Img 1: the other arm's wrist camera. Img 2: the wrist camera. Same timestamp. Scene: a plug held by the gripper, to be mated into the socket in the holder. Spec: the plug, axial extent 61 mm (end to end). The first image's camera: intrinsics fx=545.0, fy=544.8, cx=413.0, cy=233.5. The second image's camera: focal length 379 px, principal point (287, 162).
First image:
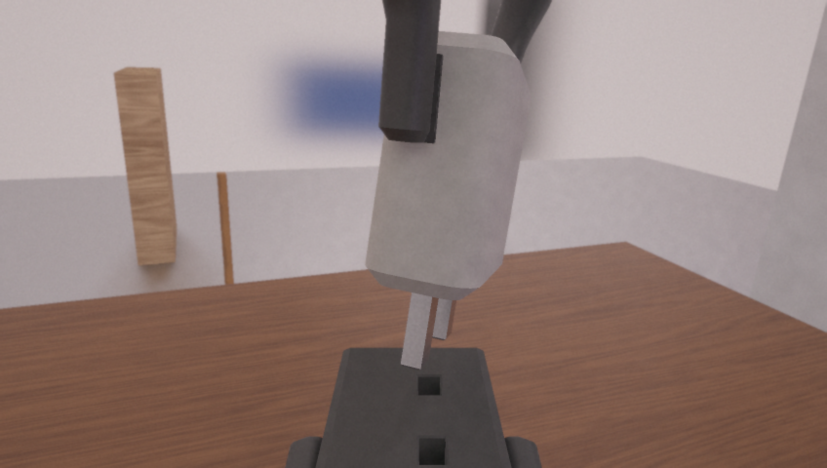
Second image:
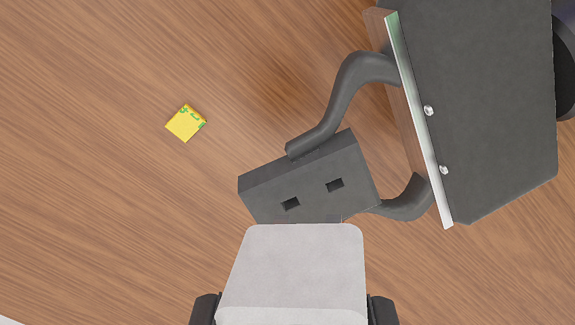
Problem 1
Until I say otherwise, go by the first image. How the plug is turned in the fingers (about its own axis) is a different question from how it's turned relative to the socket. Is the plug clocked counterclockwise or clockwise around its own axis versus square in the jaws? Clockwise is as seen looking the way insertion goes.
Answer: counterclockwise

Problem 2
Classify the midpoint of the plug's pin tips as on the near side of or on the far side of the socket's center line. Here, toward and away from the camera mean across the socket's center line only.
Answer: far side

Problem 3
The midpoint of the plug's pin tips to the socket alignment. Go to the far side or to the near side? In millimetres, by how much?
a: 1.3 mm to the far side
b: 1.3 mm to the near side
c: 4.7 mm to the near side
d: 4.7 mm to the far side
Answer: c

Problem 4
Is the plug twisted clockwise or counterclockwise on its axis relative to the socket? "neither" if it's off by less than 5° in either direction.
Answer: clockwise

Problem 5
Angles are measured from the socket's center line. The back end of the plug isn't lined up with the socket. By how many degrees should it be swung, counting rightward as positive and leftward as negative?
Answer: -8°

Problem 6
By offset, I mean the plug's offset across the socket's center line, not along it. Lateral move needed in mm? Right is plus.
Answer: 0.7 mm

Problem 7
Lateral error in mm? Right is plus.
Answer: -0.7 mm

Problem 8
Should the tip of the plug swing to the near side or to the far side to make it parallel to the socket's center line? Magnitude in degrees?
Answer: 12° to the far side

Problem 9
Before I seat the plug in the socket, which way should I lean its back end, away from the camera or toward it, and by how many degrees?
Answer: Toward the camera, by 12 degrees.
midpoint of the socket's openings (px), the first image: (430, 414)
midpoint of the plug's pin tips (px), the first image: (428, 348)
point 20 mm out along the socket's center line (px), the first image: (431, 330)
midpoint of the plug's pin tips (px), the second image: (308, 217)
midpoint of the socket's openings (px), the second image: (312, 194)
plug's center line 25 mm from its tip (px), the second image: (302, 257)
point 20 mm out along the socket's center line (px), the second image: (320, 223)
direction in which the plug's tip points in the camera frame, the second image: [0.14, -0.46, 0.88]
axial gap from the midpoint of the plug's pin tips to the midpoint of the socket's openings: 13.0 mm
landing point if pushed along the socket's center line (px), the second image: (303, 199)
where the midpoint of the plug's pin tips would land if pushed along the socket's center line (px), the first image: (427, 400)

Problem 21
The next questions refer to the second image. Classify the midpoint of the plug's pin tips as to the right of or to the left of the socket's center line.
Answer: left
